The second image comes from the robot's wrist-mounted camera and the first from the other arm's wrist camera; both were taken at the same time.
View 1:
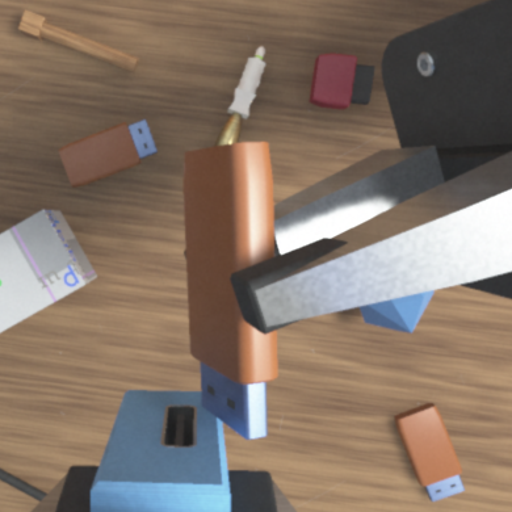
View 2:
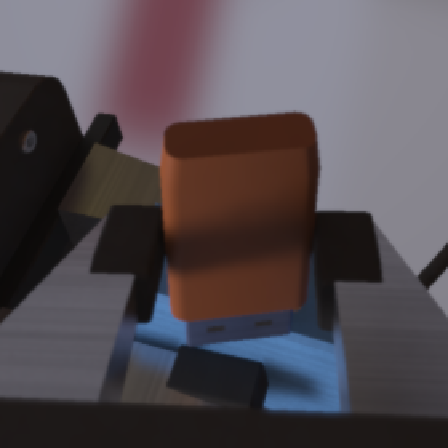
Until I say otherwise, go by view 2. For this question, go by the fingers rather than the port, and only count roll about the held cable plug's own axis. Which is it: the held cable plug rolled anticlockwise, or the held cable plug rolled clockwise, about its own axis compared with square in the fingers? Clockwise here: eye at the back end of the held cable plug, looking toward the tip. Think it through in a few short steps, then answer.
Across its tip, its midline runs from [185, 335] to [289, 323]
Square in the fingers, that would run from [185, 326] to [290, 332]
So it's rolled about 10° anticlockwise
Answer: Anticlockwise
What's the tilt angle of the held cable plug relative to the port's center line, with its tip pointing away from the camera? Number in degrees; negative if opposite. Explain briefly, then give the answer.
Tip at [237, 329]
30 mm back along its center line: [239, 216]
If it were straight, that would be at [237, 223]
The difference has a component of 7.2 px further from the camera
At about 5.85 px/mm, that's 7.2 / 5.85 = 1.2 mm
Its back end leans asin(1.2 / 30) = 2° that way, so its tip points nearer to the camera
Answer: -2
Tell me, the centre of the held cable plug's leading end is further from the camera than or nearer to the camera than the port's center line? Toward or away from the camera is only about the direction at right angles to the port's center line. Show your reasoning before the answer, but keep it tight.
View 2: tip at [237, 329], port at [250, 283]
View 1: tip at [232, 420], port at [180, 424]
Let g be the gap along the axis, d the offset away from view 2's camera, and s the offset to the right in view 2
s ≈ -2.1 mm
In view 2 it looks -7.2 mm out along the axis: 0.51 g + 0.86 d + 0.01 s = -7.2
In view 1 it looks 0.8 mm out along the axis: 0.93 g - 0.09 d + 0.36 s = 0.8
Solving: g = 0.8 mm, d = -8.8 mm
Answer: Nearer
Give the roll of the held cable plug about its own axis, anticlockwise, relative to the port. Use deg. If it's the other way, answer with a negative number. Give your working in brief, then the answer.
Across its tip, its midline runs from [185, 335] to [289, 323]
Matched to the port, that would run from [188, 315] to [289, 344]
So it's rolled about 24° anticlockwise
Answer: 24
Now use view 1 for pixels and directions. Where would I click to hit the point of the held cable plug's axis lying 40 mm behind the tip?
[224, 190]
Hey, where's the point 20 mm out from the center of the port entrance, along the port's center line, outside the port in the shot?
[179, 312]
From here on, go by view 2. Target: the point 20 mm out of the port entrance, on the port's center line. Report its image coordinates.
[251, 216]
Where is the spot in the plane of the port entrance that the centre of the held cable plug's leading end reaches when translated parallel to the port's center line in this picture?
[237, 332]
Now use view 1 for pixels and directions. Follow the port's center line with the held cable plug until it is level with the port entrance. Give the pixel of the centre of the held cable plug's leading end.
[232, 425]
